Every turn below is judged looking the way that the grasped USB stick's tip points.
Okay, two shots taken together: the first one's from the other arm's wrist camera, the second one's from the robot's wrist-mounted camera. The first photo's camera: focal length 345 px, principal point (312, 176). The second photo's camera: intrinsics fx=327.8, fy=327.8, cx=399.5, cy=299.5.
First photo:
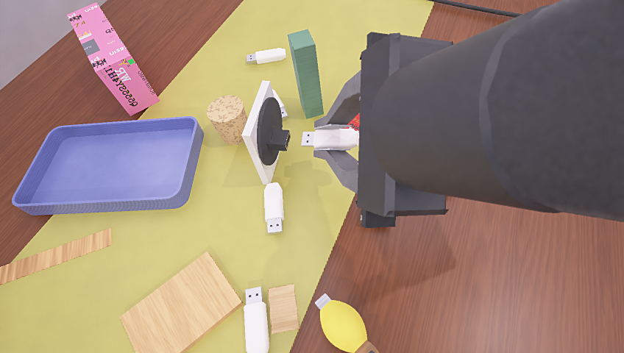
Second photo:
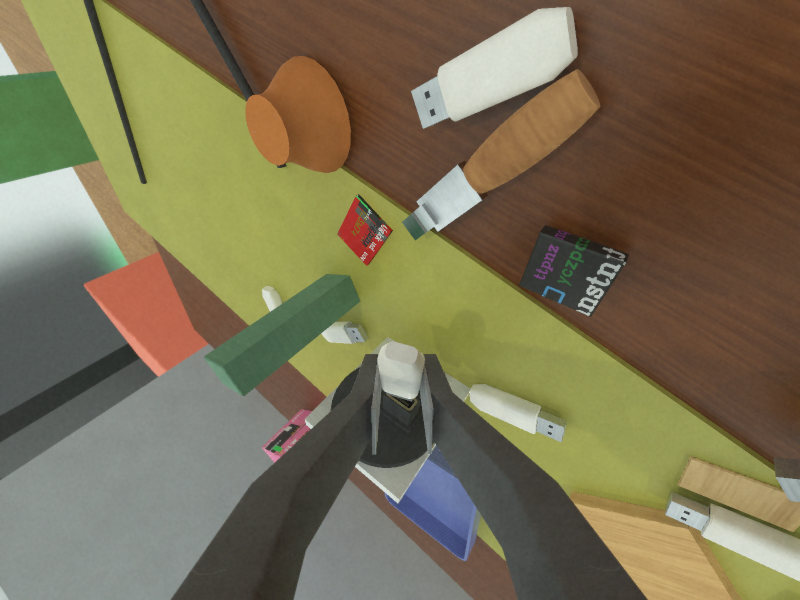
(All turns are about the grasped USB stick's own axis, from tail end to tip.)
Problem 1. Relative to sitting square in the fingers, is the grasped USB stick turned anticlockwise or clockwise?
clockwise
